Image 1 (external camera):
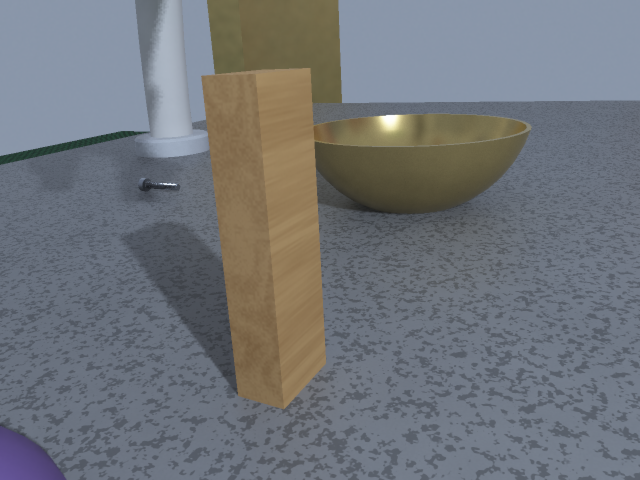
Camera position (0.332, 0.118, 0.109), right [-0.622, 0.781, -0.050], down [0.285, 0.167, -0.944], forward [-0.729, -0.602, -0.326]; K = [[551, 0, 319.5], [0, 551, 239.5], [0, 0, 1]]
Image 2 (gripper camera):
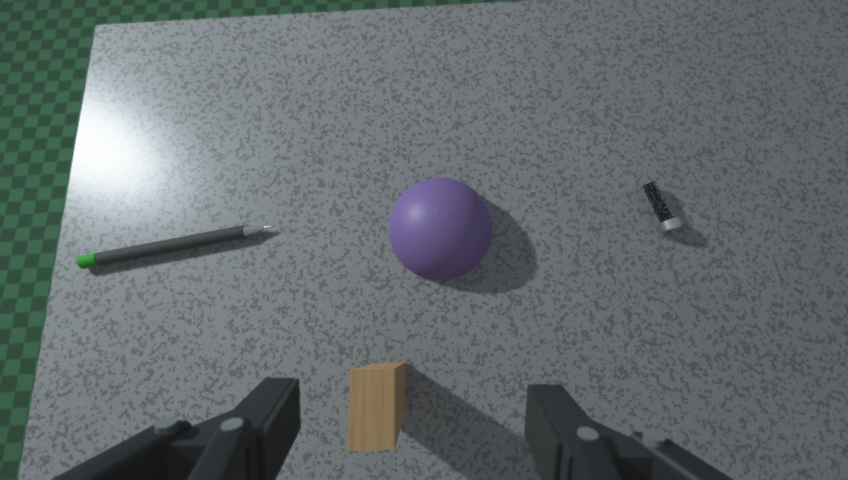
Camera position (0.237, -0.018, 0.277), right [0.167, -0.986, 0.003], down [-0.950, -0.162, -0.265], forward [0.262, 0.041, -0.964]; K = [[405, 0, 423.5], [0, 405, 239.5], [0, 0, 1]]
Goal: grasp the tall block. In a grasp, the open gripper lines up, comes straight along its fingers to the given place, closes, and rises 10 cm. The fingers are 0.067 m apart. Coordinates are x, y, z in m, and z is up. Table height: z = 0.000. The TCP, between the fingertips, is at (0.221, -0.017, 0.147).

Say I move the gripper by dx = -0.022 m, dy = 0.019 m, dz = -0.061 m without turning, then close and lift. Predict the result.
It's held firmly, and lifts cleanly.

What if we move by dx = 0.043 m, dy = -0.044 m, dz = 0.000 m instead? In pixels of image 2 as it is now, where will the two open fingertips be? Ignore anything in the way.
(468, 287) and (676, 292)

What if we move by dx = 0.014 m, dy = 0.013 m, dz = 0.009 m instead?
(259, 346) and (492, 352)
